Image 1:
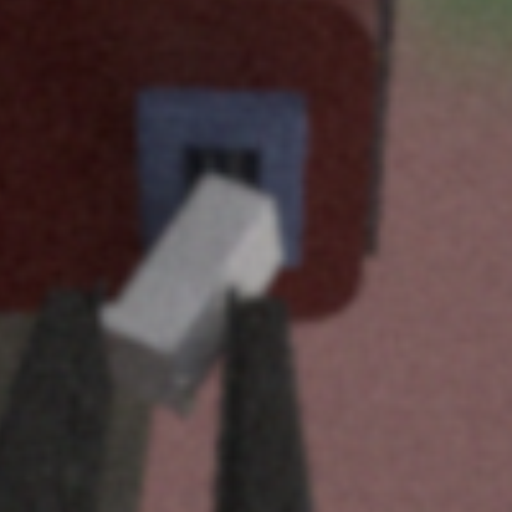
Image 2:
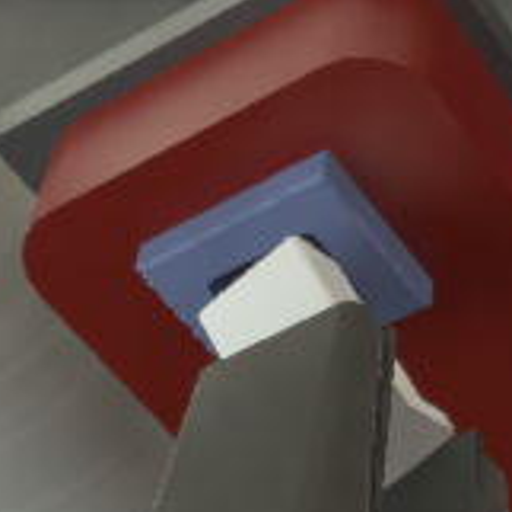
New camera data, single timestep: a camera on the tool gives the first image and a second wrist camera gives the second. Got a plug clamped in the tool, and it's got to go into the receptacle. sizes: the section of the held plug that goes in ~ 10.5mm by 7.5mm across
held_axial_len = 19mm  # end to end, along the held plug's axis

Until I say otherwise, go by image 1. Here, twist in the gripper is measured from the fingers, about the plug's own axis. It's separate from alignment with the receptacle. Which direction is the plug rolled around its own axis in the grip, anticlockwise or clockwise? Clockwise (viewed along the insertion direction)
Anticlockwise
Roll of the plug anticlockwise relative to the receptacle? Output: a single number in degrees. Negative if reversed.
2
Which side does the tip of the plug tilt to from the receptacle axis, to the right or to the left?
Right
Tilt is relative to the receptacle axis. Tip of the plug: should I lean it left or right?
Left.
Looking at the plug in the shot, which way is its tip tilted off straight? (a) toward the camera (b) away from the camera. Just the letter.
a
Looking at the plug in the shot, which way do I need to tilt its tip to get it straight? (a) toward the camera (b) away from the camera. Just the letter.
b
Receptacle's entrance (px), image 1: (220, 191)
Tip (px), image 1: (245, 216)
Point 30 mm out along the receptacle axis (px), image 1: (203, 406)
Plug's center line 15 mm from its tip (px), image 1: (166, 334)
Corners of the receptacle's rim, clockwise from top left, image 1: (179, 145), (261, 148), (259, 236), (181, 233)
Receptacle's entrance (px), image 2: (283, 289)
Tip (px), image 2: (267, 288)
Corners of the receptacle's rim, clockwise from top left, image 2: (203, 284), (310, 229), (363, 294), (258, 346)
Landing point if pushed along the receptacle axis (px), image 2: (271, 265)
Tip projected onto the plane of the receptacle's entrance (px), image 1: (246, 197)
